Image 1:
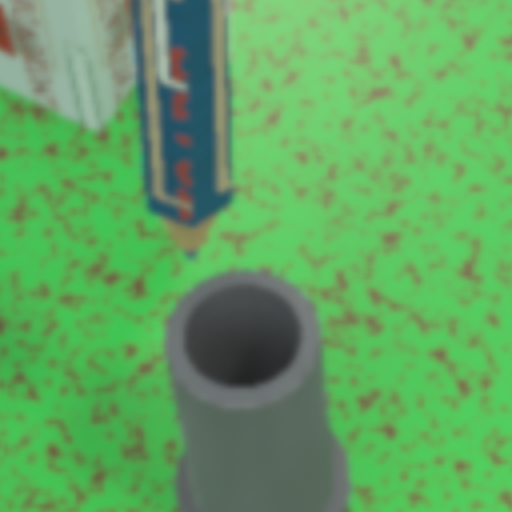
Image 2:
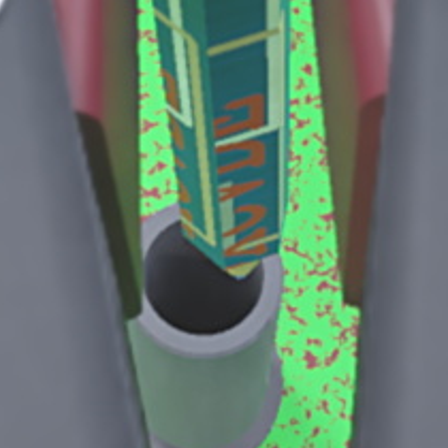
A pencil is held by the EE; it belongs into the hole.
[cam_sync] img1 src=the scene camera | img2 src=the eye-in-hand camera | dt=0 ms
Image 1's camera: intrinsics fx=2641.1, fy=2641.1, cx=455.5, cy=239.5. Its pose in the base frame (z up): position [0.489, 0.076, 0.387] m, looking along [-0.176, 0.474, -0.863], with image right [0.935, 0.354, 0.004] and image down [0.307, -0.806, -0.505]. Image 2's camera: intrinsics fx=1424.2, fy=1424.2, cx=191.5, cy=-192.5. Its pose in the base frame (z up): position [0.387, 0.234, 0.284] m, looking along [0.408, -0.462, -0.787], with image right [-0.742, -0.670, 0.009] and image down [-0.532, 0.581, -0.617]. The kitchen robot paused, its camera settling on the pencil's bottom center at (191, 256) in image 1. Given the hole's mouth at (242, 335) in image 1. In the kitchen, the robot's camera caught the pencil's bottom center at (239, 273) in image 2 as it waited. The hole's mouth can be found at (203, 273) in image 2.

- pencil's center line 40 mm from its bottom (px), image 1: (180, 31)
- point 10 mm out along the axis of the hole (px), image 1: (236, 290)
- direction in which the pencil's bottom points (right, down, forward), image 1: [-0.06, 0.51, 0.86]
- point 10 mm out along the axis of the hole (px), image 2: (204, 237)
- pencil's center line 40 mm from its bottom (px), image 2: (227, 72)
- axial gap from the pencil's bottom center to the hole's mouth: 12 mm
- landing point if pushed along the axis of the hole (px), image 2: (235, 316)
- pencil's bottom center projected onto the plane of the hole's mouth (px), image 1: (200, 312)
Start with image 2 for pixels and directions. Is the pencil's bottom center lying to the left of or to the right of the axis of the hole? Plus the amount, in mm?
right, 4 mm
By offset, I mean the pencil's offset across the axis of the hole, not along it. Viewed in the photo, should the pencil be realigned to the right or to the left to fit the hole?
Left
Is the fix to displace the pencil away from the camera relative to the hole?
Yes
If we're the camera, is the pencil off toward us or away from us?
toward us
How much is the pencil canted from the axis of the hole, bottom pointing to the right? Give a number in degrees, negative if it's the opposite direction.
3.3
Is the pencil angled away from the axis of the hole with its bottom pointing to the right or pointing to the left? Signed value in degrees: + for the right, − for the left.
3.3
